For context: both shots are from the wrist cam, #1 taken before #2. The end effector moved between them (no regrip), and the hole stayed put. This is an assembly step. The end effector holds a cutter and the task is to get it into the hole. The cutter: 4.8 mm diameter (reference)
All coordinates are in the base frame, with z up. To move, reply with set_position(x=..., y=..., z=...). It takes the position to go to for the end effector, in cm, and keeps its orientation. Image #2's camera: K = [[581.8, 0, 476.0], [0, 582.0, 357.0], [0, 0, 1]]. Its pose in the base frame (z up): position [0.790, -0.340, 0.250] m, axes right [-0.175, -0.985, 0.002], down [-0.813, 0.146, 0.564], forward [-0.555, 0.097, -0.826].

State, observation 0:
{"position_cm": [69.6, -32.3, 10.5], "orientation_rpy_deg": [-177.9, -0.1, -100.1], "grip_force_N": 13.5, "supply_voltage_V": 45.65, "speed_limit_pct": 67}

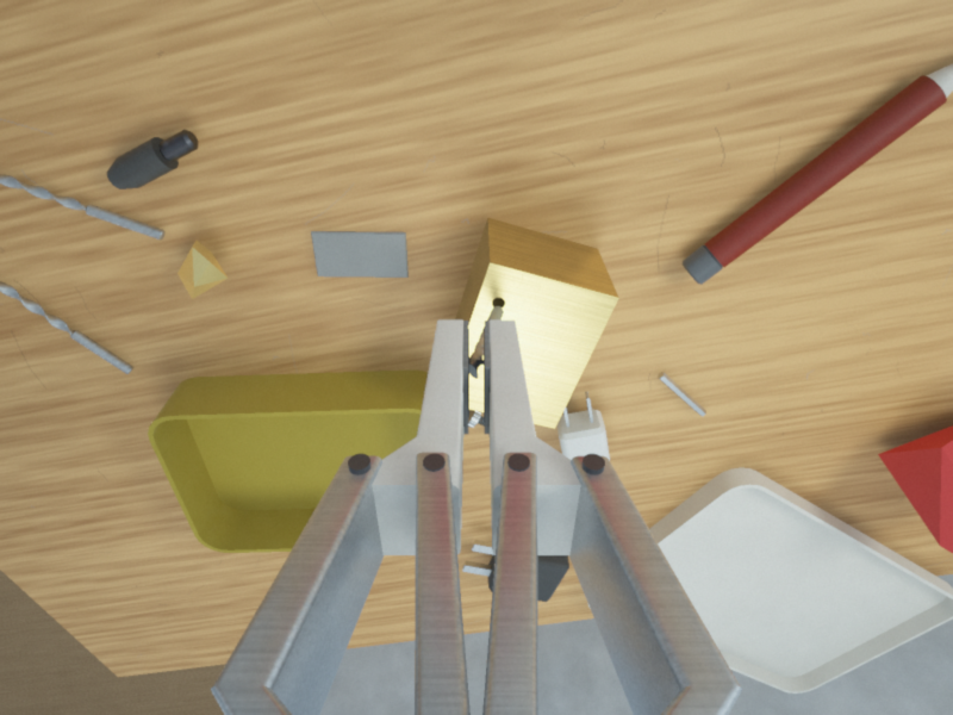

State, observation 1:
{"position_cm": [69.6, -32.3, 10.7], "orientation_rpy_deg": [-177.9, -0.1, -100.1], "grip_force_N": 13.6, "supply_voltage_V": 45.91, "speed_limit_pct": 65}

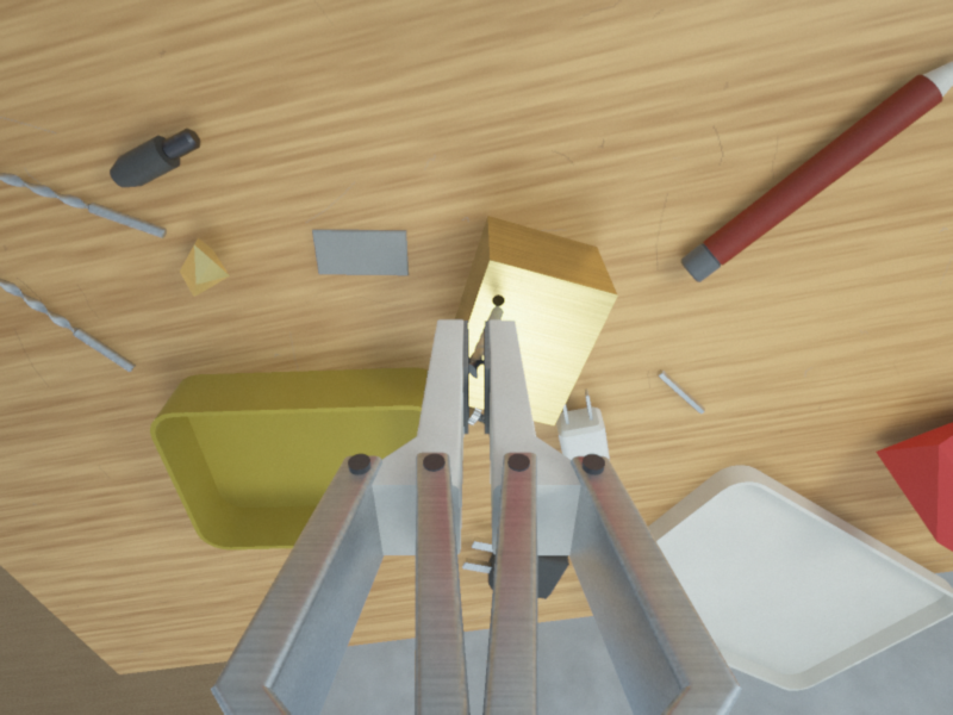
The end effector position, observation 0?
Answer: [69.6, -32.3, 10.5]
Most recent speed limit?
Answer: 65%
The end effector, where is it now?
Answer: [69.6, -32.3, 10.7]
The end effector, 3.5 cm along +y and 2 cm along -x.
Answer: set_position(x=67.6, y=-28.8, z=10.7)
